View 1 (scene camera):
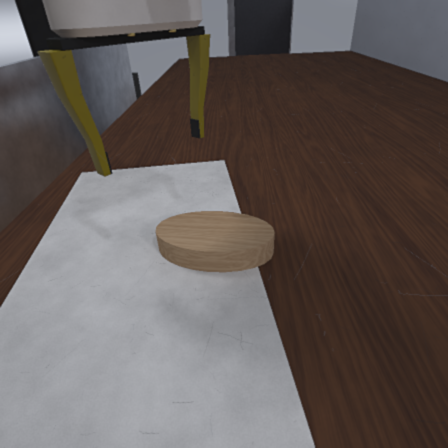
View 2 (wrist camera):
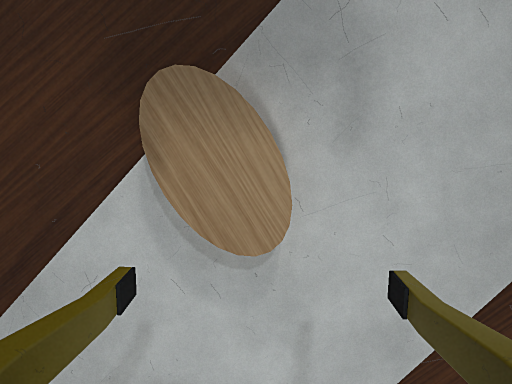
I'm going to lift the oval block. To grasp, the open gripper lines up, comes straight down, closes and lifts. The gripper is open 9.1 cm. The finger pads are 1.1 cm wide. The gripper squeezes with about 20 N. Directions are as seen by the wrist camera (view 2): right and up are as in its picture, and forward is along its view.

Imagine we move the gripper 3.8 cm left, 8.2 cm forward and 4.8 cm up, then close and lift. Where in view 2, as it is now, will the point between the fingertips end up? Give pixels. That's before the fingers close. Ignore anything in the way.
(193, 165)

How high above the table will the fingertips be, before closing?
1.1 cm

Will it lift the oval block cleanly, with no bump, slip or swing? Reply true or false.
false

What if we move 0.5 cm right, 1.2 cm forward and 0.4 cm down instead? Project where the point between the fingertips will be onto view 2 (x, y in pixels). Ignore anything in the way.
(275, 286)

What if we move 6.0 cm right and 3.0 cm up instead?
(428, 200)

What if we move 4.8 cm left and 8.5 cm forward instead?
(175, 248)

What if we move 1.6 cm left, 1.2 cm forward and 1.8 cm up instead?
(219, 230)

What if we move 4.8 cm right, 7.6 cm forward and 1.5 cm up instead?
(346, 224)

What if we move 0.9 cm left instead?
(235, 282)

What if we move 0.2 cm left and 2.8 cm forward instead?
(256, 267)

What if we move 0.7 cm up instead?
(261, 261)
